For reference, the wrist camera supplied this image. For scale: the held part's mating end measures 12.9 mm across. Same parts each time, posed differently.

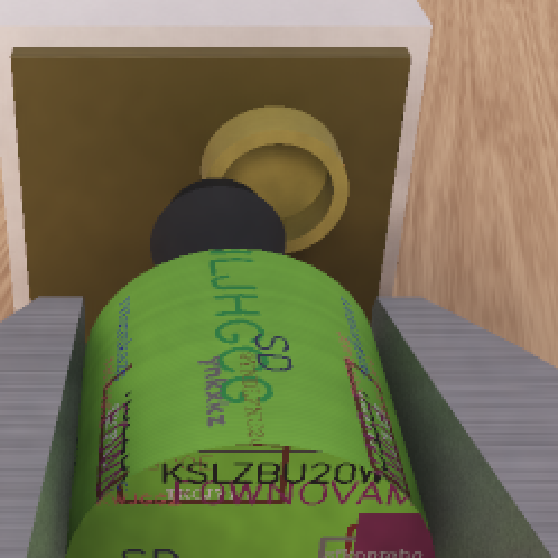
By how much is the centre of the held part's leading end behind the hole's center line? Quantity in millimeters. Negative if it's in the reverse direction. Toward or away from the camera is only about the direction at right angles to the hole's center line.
+0.8
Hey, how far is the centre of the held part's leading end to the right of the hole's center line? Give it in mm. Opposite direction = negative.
-7.8
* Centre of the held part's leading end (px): (215, 220)
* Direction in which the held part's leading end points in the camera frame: [0.00, -0.51, 0.86]
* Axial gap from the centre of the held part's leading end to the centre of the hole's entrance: 2.6 mm

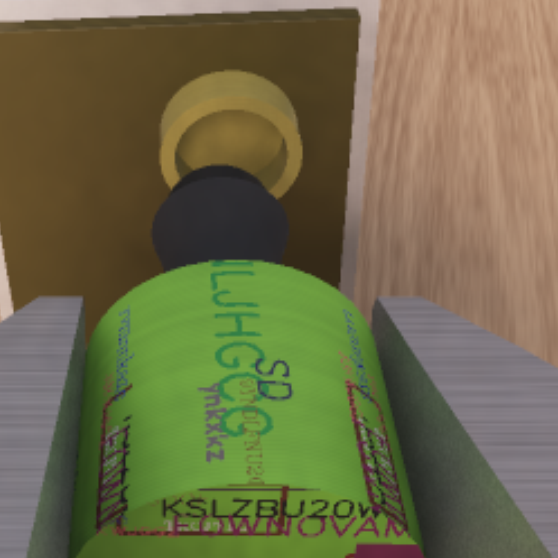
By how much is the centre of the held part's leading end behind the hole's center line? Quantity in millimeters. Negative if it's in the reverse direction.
+1.4
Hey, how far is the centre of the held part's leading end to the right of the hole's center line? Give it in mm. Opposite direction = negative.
-2.2
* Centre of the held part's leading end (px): (218, 205)
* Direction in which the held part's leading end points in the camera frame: [0.01, -0.59, 0.81]
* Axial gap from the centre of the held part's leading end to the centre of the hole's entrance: 8.1 mm

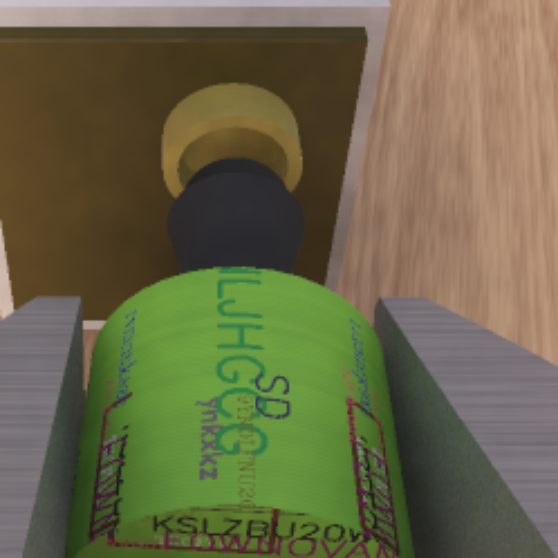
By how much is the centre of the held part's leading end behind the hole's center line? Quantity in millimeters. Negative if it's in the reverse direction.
-3.8
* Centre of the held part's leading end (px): (235, 197)
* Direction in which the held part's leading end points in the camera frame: [0.06, -0.63, 0.78]
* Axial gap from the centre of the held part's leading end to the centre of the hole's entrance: 9.3 mm

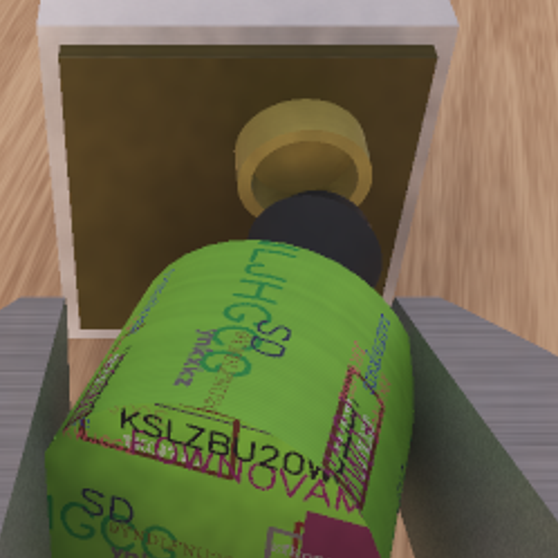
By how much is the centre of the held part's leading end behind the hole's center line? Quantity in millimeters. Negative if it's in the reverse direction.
-3.4
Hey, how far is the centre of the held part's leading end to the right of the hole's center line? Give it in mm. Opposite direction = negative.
+1.1
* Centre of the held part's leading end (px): (321, 234)
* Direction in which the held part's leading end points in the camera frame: [0.32, -0.45, 0.84]
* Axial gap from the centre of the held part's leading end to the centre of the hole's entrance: 13.6 mm

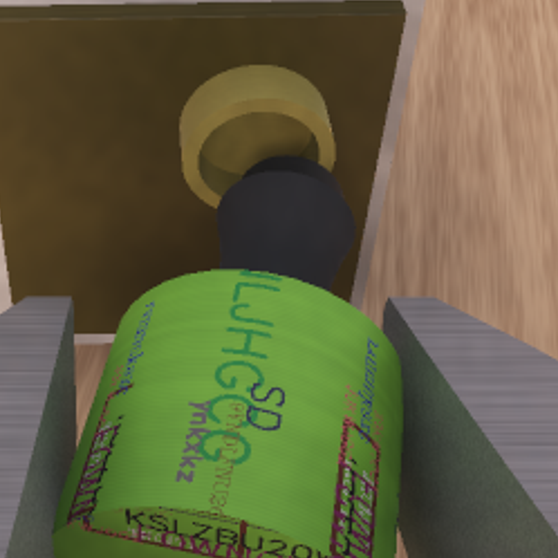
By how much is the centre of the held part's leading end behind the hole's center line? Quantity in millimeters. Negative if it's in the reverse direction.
+5.0
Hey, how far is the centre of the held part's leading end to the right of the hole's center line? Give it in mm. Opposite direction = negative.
+3.1
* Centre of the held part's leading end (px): (291, 195)
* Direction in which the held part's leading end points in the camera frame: [0.22, -0.64, 0.73]
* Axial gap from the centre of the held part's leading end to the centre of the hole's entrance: 1.7 mm

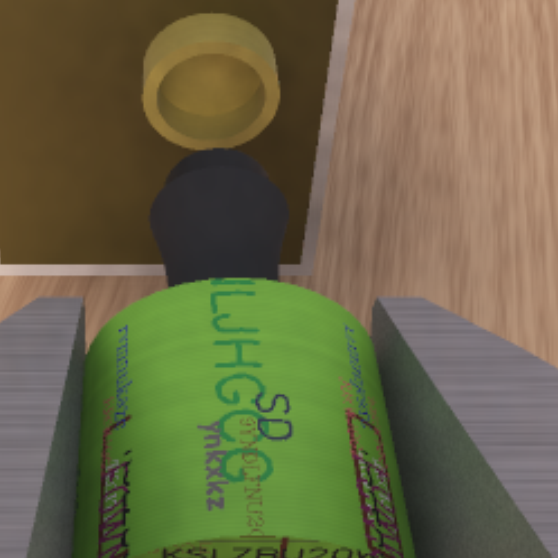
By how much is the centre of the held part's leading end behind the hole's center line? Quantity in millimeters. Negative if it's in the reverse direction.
0.0
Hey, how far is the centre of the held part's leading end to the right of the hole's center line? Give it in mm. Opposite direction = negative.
0.0
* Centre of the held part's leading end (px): (216, 186)
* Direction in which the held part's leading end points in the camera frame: [0.00, -0.68, 0.73]
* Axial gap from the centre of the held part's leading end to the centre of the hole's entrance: 17.4 mm
